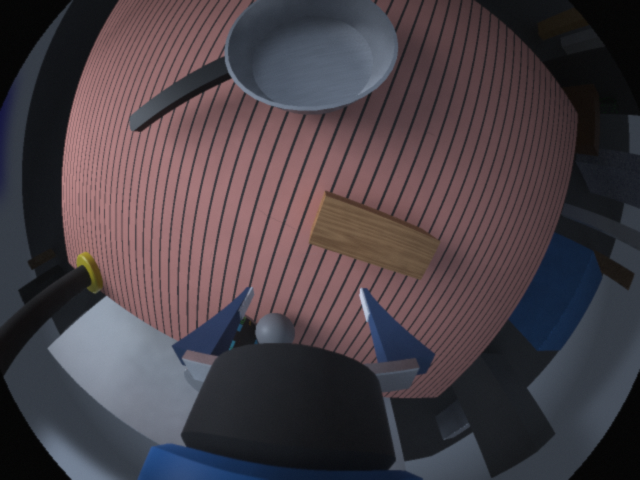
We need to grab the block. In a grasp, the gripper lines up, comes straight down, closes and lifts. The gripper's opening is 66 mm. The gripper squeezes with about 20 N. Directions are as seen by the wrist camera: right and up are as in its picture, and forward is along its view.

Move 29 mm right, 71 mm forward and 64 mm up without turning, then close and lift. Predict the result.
It slips out as the fingers close.
